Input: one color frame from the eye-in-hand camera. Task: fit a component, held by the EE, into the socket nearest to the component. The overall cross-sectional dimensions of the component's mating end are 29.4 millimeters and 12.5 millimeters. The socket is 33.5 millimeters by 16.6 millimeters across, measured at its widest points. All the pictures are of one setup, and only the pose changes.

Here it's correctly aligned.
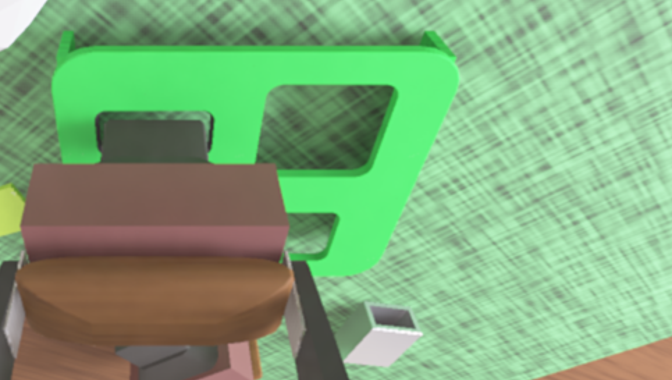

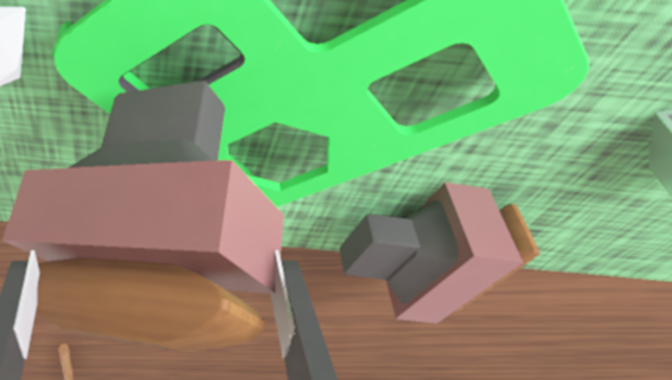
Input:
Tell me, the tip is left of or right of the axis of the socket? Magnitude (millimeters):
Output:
left, 2.5 mm

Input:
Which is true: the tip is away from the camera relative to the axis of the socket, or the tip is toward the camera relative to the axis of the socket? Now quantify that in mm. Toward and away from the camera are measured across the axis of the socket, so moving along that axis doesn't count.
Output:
away, 2.6 mm

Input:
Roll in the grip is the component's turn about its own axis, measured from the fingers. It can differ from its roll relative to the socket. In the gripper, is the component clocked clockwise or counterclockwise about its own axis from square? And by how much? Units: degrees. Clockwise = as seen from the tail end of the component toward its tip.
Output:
counterclockwise, 31 deg

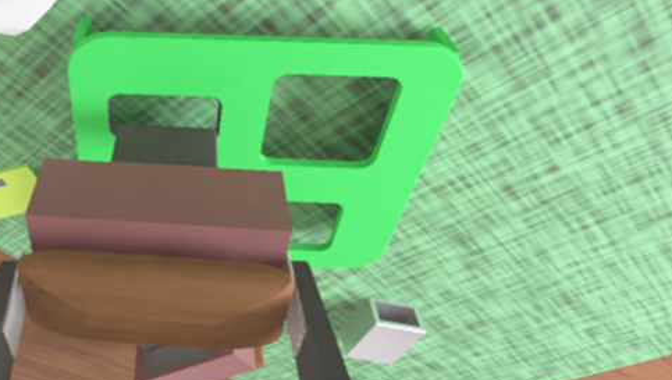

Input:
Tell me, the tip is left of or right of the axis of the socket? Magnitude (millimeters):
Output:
right, 1.2 mm

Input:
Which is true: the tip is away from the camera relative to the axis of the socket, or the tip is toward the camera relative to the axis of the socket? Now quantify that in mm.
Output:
away, 1.7 mm

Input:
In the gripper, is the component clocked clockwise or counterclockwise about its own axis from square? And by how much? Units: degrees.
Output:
0 deg

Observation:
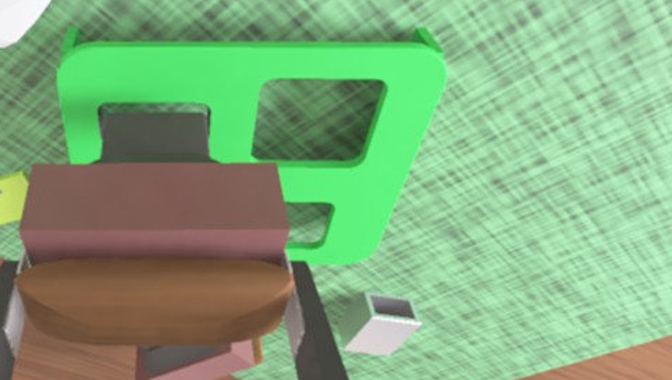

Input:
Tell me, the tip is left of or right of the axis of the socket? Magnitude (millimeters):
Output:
right, 0.5 mm

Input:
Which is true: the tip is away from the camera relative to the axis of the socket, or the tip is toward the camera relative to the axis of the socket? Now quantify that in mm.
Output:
toward, 6.8 mm

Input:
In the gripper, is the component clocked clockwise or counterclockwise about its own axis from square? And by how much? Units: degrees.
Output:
counterclockwise, 1 deg

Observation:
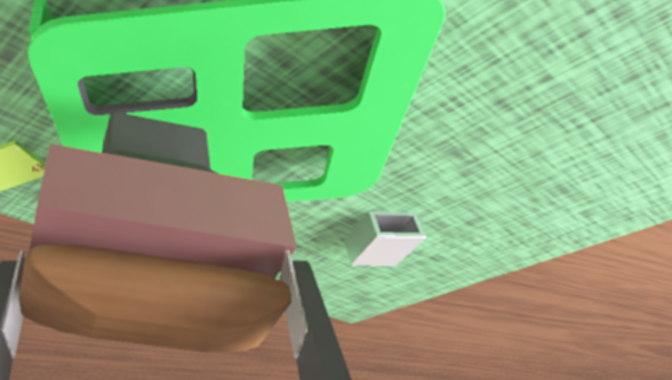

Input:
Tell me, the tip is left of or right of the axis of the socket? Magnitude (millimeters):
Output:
right, 4.4 mm

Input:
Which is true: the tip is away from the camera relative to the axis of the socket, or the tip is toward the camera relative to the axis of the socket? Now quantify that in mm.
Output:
away, 7.3 mm

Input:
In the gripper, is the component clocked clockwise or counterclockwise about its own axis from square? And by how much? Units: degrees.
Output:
clockwise, 14 deg

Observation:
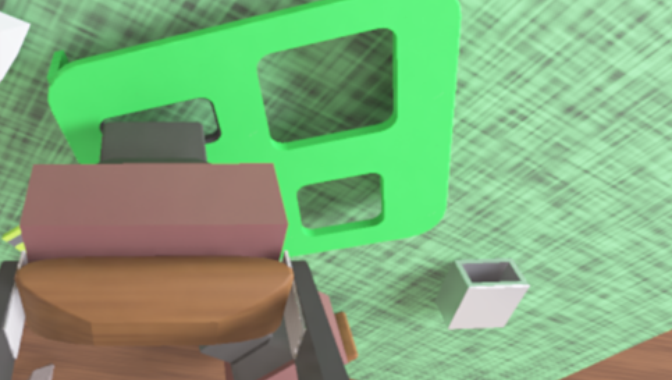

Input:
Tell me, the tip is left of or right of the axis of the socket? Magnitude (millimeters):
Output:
left, 2.3 mm

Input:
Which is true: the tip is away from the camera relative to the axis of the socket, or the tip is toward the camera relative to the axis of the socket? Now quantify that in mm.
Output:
away, 0.5 mm

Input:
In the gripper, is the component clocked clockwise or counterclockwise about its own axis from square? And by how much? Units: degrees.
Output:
0 deg

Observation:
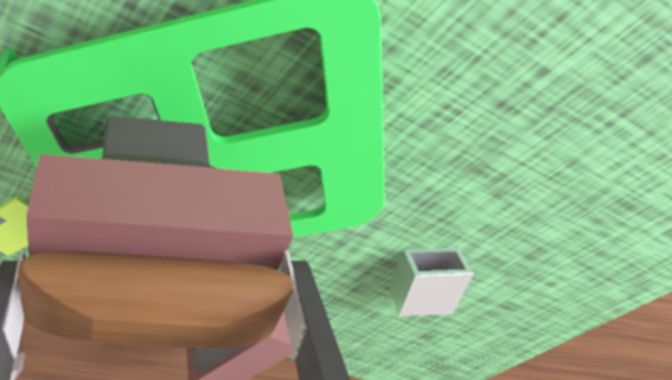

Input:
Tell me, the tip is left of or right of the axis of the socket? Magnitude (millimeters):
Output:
right, 15.4 mm

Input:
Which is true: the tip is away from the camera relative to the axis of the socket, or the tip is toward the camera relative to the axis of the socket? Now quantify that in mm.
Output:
toward, 5.2 mm

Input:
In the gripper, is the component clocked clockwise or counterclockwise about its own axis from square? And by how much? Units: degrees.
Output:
clockwise, 7 deg

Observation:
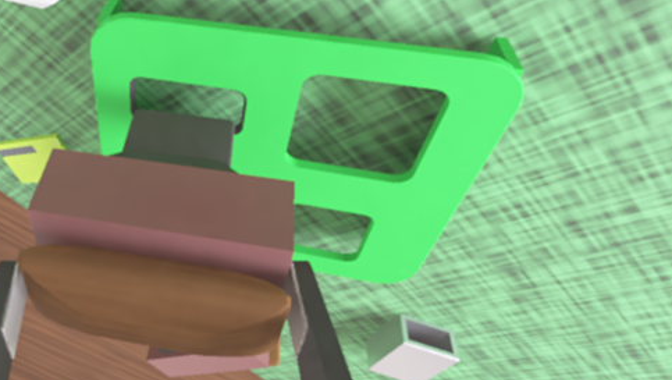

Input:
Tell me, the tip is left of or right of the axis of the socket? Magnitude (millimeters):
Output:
right, 0.9 mm

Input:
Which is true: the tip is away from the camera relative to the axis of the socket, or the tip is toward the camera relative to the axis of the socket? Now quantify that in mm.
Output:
away, 2.3 mm

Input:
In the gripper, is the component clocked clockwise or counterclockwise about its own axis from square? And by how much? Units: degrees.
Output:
0 deg
